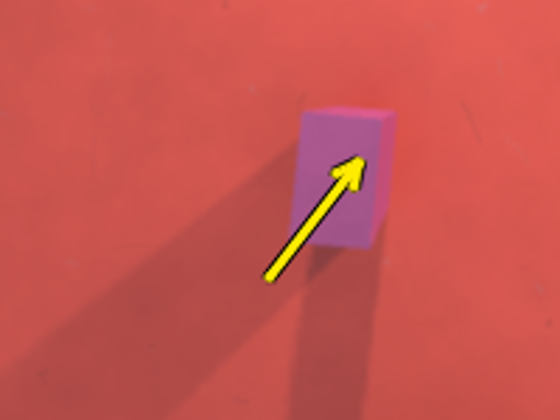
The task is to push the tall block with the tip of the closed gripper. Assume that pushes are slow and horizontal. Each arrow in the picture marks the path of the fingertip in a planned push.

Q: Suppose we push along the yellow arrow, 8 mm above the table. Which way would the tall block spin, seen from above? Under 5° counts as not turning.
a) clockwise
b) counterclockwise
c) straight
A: c
